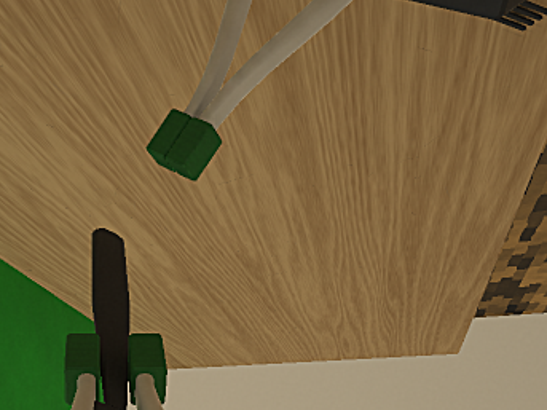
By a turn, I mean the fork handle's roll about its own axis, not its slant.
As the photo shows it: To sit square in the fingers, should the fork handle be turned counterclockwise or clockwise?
counterclockwise
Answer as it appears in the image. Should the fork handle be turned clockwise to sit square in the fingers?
no
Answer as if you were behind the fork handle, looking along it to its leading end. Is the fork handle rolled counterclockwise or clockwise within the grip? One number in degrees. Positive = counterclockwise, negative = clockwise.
-26
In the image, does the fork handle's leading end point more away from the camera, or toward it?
away
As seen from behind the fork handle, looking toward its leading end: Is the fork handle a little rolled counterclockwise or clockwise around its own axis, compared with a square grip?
clockwise
